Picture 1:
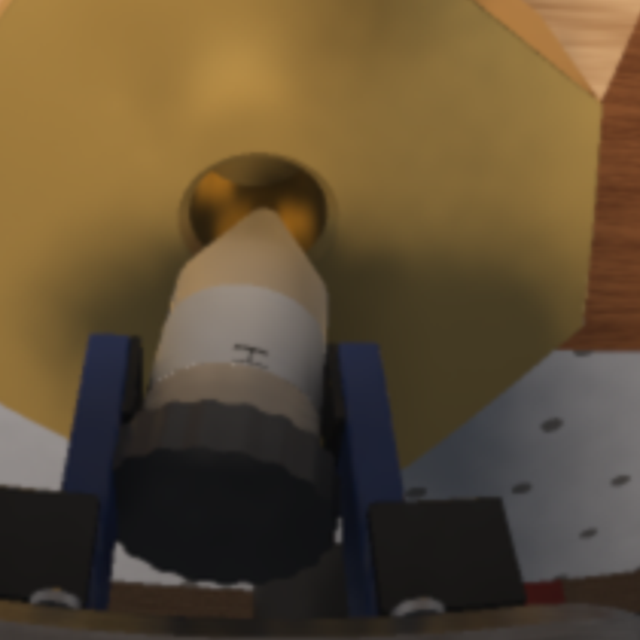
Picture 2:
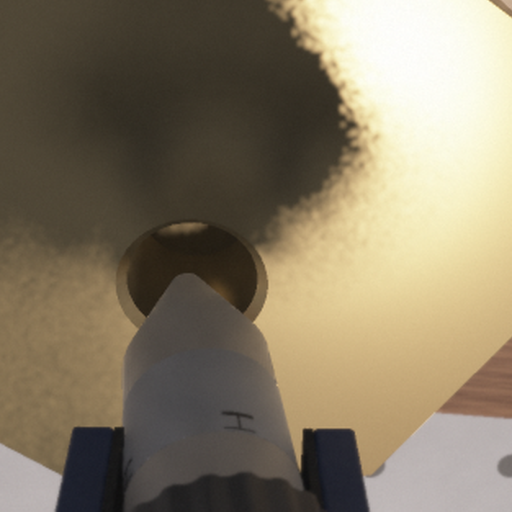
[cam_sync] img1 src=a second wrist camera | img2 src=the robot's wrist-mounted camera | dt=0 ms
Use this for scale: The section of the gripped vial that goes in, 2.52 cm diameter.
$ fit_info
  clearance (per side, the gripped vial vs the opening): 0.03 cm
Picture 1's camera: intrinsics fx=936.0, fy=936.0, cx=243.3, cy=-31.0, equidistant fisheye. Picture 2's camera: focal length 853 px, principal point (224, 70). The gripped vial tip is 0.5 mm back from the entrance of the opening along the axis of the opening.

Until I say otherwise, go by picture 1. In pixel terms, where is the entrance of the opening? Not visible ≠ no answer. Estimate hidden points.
(258, 220)

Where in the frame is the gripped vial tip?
(264, 222)

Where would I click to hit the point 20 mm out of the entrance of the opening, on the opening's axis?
(260, 290)

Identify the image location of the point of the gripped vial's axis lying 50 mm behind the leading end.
(230, 422)

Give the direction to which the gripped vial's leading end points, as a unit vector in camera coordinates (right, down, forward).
[0.11, -0.34, 0.93]

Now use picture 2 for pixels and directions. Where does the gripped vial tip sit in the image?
(186, 286)

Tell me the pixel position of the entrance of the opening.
(191, 285)

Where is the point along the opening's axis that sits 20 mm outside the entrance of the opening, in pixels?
(188, 354)

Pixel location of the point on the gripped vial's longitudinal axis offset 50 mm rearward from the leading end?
(213, 499)

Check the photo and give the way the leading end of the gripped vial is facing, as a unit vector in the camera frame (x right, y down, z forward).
[-0.12, -0.36, 0.92]

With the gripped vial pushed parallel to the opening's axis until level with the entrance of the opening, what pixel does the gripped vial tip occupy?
(186, 285)

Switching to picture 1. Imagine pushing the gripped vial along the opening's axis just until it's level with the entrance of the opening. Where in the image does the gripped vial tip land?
(264, 221)

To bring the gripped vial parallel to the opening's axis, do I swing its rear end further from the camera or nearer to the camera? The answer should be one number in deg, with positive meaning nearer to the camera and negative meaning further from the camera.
-0.9

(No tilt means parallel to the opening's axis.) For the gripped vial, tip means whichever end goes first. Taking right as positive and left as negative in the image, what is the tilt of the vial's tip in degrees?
6.5°

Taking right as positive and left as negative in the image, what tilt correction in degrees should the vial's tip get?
-6.5°

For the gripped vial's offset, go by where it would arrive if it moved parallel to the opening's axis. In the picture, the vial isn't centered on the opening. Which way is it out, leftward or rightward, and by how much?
Rightward, 1.0 mm

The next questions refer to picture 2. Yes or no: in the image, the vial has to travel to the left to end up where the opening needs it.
No

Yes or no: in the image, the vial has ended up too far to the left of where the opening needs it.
Yes
